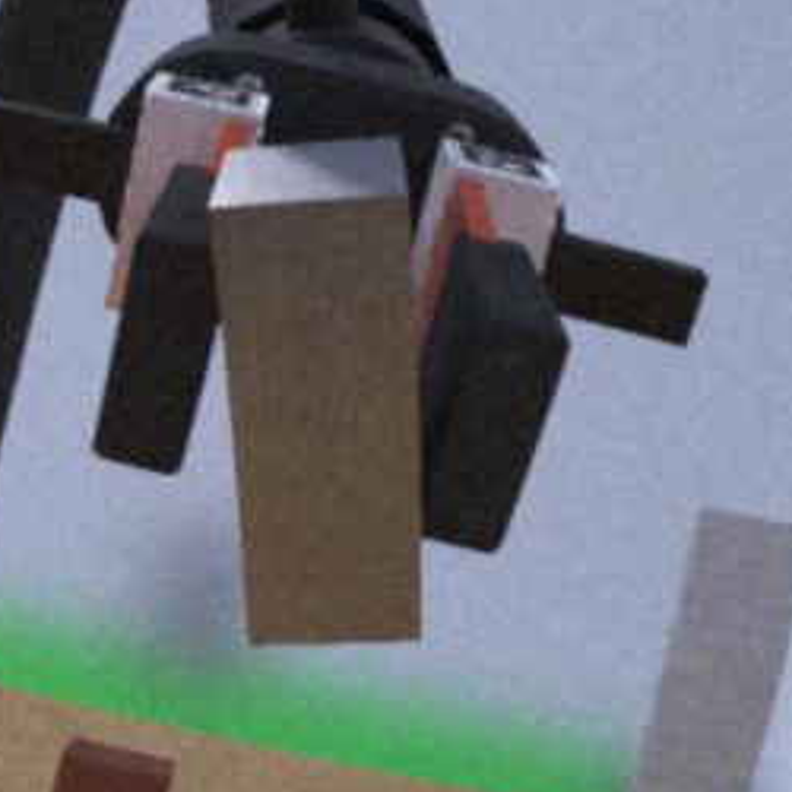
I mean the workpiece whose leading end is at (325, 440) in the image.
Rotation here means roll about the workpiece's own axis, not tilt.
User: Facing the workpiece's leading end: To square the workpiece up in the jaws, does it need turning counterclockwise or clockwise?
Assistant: Clockwise
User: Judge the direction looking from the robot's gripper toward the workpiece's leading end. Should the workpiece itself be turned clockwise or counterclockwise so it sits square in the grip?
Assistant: Counterclockwise
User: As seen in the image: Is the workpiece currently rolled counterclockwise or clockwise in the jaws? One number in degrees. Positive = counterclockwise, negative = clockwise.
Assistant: 18.0
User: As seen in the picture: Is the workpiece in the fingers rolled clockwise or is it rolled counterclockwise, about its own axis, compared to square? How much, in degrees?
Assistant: Counterclockwise, 18.0°
